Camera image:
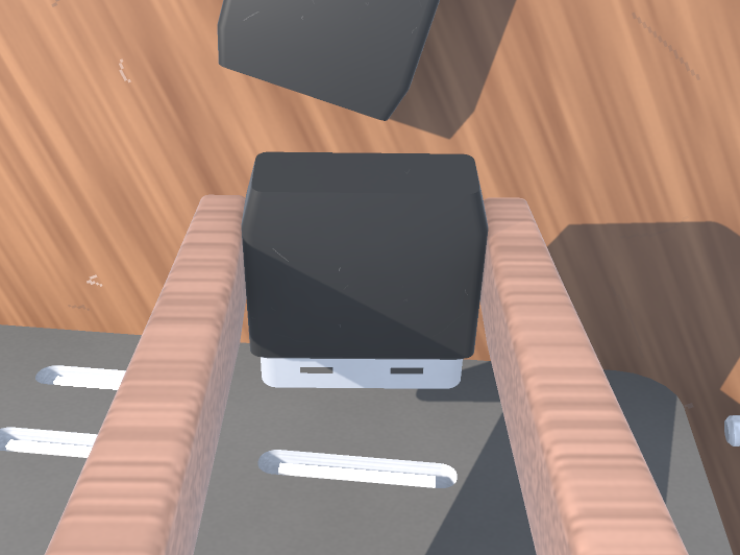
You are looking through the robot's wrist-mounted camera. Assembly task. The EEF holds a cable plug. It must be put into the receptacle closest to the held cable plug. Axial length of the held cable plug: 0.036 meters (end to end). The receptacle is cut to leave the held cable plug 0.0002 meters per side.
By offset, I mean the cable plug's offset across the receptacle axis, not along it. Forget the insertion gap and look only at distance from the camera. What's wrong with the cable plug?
Too far from the camera.
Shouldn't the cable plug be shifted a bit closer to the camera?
Yes
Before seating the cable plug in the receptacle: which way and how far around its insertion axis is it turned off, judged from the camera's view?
counterclockwise 7°
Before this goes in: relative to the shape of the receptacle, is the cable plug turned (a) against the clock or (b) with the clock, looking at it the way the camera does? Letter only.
a
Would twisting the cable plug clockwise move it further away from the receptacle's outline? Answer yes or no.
No
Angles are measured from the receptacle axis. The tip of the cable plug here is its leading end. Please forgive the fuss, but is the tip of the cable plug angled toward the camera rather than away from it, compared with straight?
No
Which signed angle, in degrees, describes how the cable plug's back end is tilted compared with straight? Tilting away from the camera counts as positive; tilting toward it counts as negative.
-13°
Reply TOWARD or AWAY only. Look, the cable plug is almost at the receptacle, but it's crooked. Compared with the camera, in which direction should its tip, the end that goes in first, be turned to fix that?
TOWARD
